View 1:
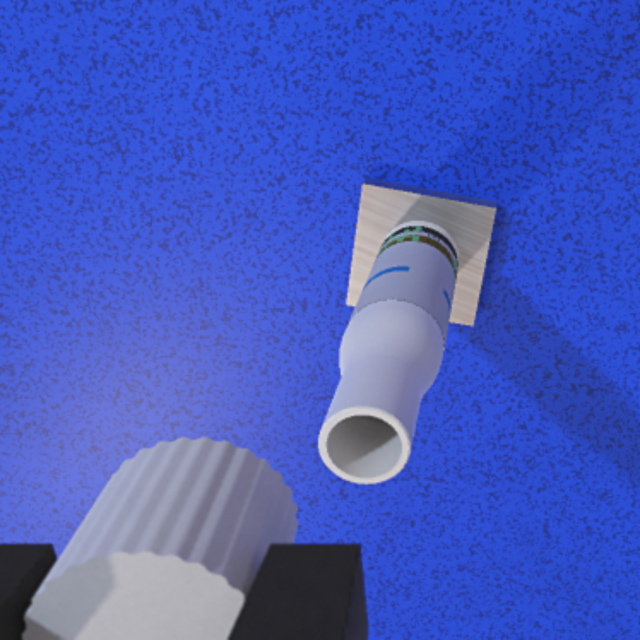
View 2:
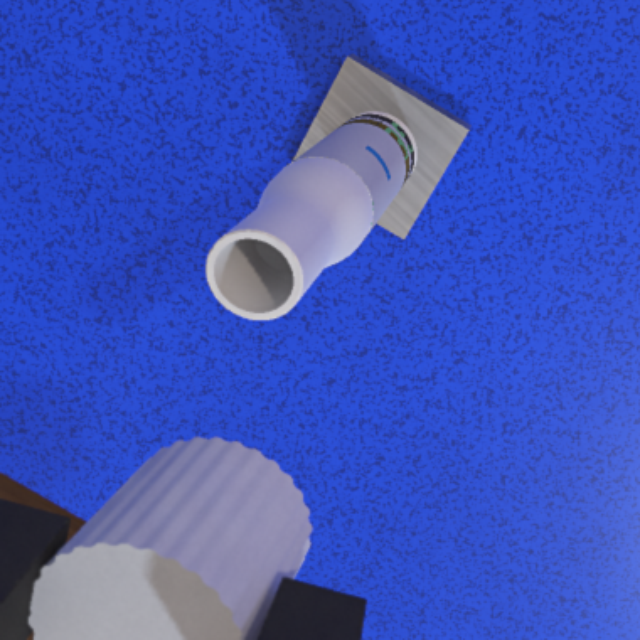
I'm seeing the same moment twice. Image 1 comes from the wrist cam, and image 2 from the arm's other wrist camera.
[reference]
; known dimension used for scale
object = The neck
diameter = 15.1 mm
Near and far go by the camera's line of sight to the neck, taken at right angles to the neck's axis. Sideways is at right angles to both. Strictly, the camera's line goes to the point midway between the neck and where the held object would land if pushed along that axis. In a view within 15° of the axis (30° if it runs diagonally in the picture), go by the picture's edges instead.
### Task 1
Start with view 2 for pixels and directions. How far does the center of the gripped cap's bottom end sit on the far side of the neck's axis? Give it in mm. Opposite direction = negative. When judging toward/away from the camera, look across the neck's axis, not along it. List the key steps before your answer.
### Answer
View 2: leading end at (222, 517), neck at (253, 276)
View 1: leading end at (201, 516), neck at (364, 446)
Let g be the gap along the axis, d the offset away from view 2's camera, and s the offset to the right in view 2
s ≈ 16.2 mm
In view 2 it looks 23.5 mm out along the axis: 0.51 g + 0.85 d - 0.1 s = 23.5
In view 1 it looks 12.0 mm out along the axis: 0.59 g - 0.8 d - 0.01 s = 12.0
Solving: g = 33.5 mm, d = 9.5 mm
Answer: +9.5
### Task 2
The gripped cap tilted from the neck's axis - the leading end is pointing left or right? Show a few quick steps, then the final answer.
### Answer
Leading end at (222, 517)
10 mm back along its center line: (178, 576)
If it were straight, that would be at (184, 578)
The difference has a component of 5.3 px left
At about 9.28 px/mm, that's 5.3 / 9.28 = 0.6 mm
Its tail end leans asin(0.6 / 10) = 3° that way, so its leading end points right
Answer: Right
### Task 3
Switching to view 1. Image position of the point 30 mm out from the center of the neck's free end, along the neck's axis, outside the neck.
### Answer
(323, 586)
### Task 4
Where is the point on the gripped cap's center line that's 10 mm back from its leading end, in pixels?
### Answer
(173, 580)
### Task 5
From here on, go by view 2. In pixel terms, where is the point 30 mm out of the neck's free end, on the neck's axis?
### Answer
(157, 374)
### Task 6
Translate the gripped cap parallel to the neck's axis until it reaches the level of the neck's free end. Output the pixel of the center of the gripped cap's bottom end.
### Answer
(308, 378)
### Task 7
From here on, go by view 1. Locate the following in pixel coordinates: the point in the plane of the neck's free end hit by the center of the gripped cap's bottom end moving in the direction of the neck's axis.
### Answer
(279, 372)
